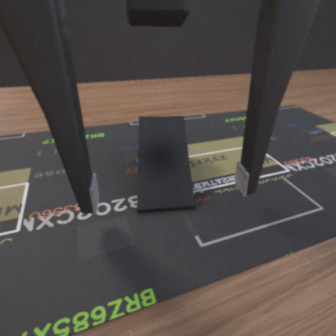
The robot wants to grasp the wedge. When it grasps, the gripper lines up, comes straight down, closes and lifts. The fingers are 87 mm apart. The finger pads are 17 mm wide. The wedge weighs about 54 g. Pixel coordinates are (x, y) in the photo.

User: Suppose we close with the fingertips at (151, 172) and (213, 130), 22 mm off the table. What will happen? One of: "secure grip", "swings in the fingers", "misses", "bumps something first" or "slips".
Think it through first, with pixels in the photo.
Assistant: Way in: clear.
The fingers overlap it by 7 mm from their tips.
They meet a corner or a slope.
That's too steep for friction to hold.
Answer: slips
